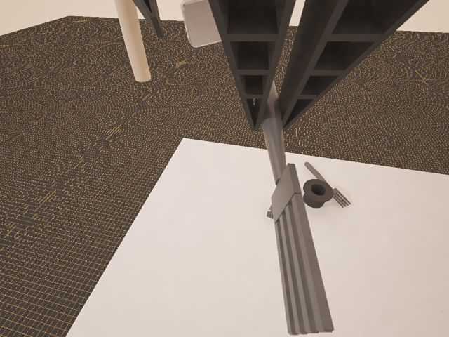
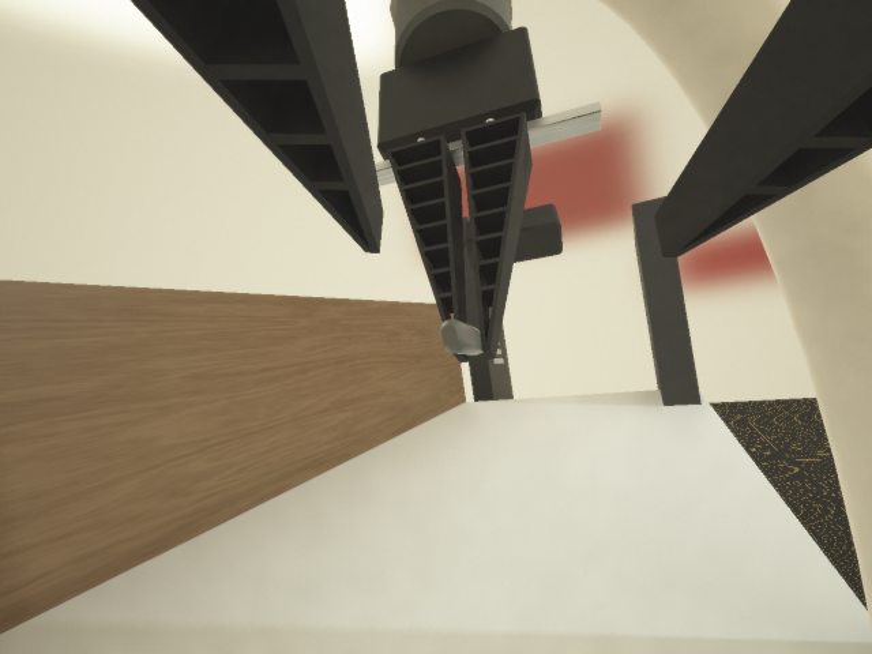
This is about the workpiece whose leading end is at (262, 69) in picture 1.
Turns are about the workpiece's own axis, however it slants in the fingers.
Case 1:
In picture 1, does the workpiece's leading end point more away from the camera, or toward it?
Away
